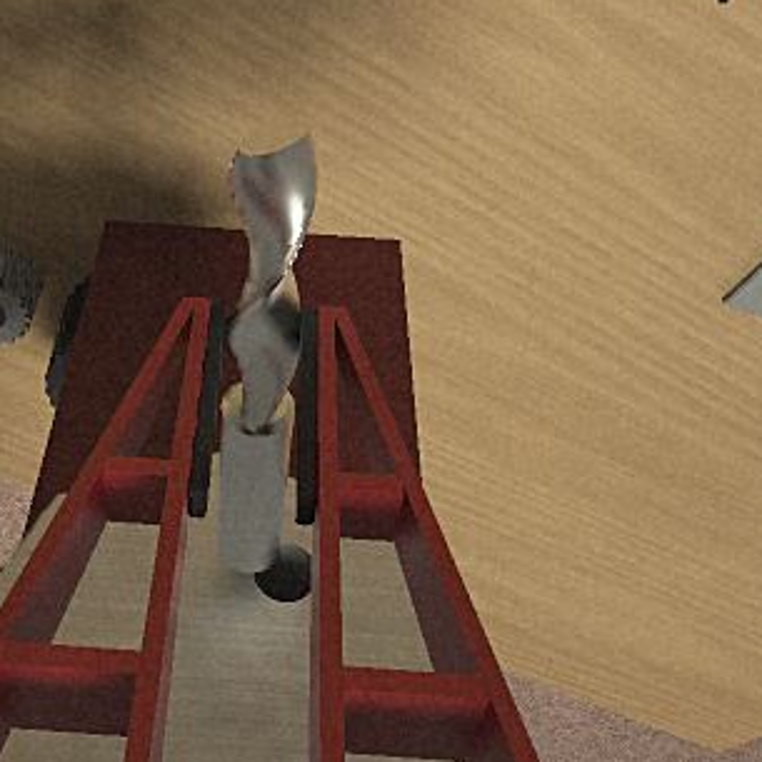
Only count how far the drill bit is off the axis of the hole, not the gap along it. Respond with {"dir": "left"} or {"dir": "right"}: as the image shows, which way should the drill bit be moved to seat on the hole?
{"dir": "right"}
